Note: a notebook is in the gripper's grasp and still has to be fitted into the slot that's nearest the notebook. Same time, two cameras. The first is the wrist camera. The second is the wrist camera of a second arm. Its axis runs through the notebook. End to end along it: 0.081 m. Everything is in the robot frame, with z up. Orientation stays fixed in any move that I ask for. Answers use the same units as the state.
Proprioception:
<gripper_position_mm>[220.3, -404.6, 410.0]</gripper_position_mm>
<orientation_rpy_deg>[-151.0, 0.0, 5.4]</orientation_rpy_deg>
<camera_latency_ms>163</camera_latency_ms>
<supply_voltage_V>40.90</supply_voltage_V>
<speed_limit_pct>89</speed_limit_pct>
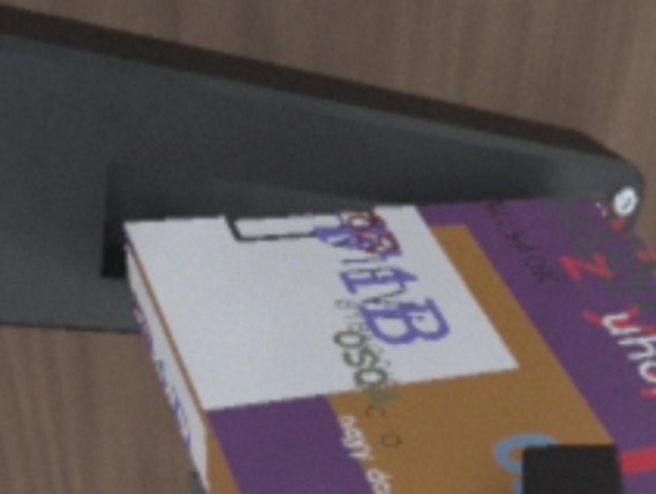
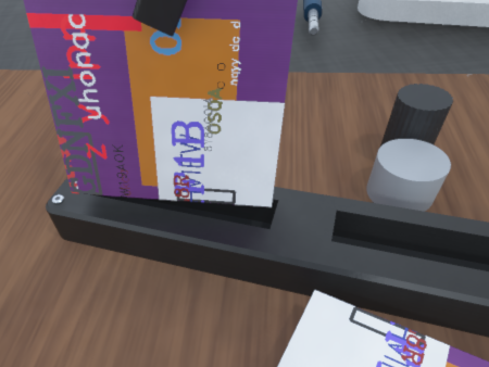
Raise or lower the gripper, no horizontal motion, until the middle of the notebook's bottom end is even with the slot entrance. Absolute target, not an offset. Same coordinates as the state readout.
[220.3, -404.6, 404.6]
